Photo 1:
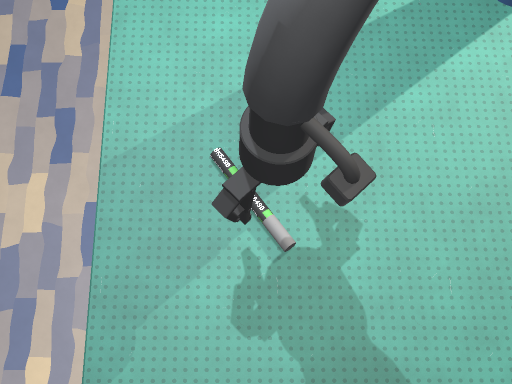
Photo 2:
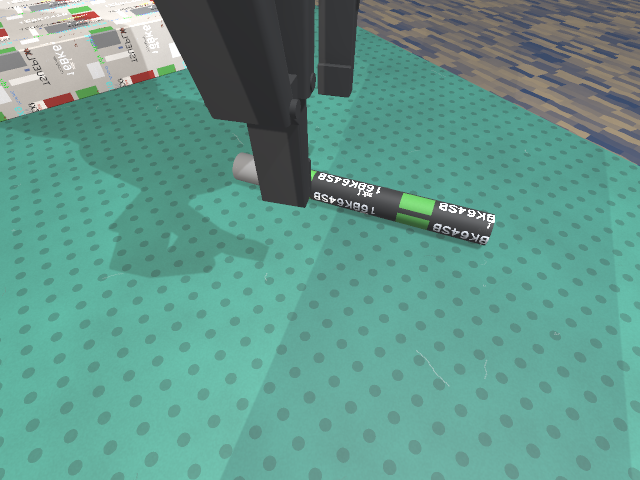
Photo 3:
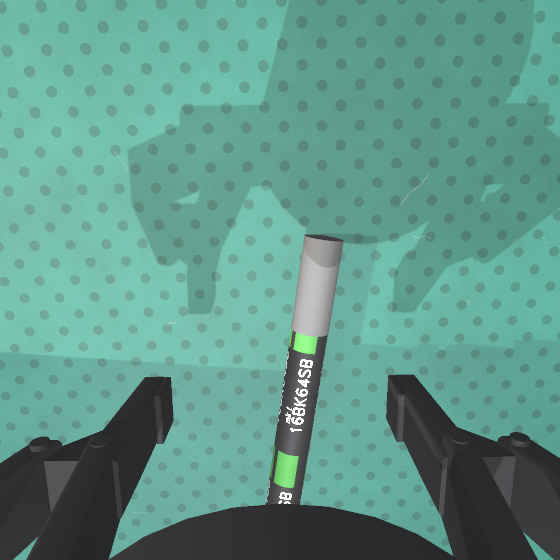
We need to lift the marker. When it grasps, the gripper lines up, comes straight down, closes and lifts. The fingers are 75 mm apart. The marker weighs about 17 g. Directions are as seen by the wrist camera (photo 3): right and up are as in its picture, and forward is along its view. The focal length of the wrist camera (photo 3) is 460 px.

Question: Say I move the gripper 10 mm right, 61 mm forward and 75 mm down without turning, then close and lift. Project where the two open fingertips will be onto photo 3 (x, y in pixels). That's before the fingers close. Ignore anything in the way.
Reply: (223, 521) and (378, 520)

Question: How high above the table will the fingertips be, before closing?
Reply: 4 mm

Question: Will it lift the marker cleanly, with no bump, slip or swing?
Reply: Yes.

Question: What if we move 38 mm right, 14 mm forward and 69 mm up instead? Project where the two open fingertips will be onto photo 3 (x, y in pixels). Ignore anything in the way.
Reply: (282, 208) and (478, 206)

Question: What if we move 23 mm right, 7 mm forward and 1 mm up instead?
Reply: (240, 390) and (445, 388)

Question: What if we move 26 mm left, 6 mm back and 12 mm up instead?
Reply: (91, 366) and (313, 364)

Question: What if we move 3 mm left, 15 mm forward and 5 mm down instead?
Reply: (172, 400) and (368, 399)

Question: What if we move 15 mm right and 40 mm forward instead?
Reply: (229, 374) and (400, 373)

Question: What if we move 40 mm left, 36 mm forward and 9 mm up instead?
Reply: (99, 355) and (274, 353)
